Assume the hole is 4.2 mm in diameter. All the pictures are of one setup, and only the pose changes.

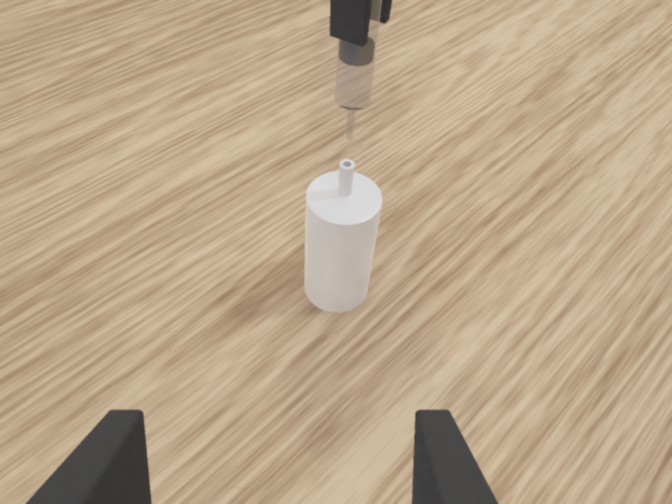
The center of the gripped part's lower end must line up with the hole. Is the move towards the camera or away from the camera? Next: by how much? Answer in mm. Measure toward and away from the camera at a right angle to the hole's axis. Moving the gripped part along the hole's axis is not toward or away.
Towards, 0.2 mm

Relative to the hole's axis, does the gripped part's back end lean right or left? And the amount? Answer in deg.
Left, 0.4°

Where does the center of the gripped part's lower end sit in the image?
(349,137)

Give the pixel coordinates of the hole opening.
(347,164)

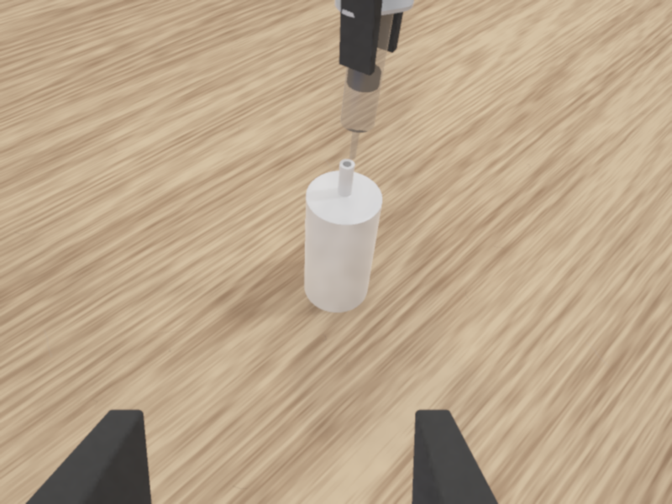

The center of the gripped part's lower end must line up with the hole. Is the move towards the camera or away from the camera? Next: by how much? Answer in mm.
Towards, 2.2 mm

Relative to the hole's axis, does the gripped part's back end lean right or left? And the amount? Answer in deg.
Right, 1.9°

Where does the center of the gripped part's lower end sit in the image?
(352,157)

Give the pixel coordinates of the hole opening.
(347,164)

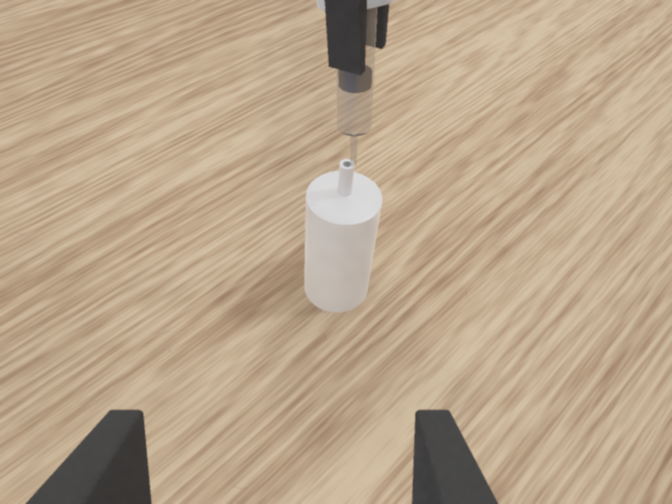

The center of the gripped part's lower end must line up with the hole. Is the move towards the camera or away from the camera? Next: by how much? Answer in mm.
Away, 4.8 mm

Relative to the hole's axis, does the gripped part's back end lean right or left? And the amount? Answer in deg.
Left, 3.9°

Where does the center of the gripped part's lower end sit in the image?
(353,164)

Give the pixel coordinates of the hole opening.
(347,164)

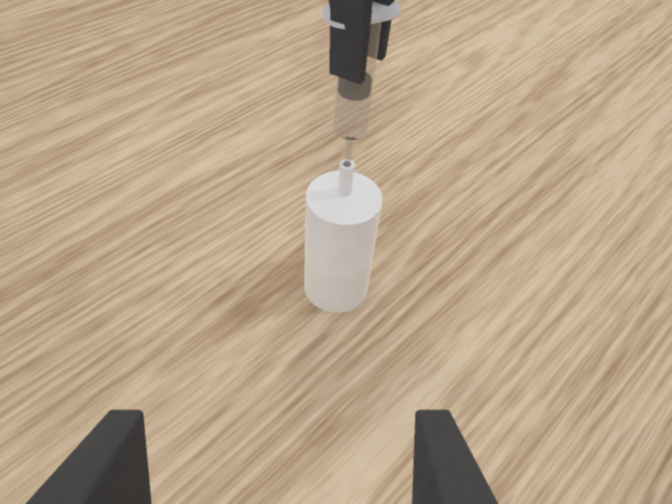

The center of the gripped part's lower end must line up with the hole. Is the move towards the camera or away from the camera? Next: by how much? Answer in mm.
0.0 mm

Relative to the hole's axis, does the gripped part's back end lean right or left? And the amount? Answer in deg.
Right, 0.1°

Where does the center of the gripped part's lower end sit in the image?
(347,163)

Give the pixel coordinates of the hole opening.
(347,164)

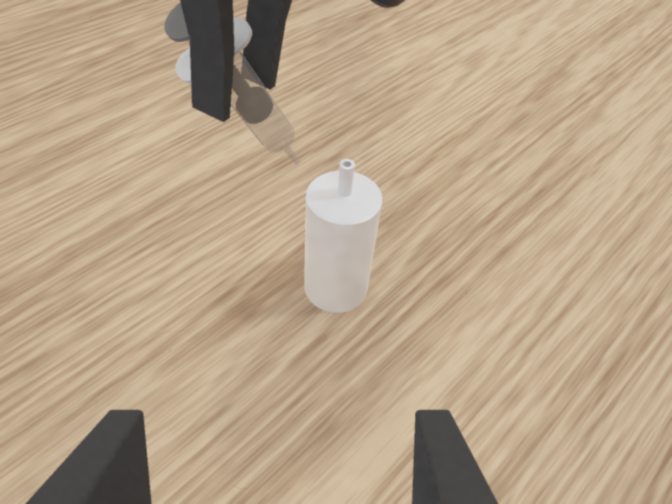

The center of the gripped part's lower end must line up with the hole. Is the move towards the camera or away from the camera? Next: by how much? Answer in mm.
Away, 2.5 mm

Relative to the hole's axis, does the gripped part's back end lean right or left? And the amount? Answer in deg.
Left, 22.6°

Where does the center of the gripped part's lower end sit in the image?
(297,162)

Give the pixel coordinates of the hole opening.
(347,164)
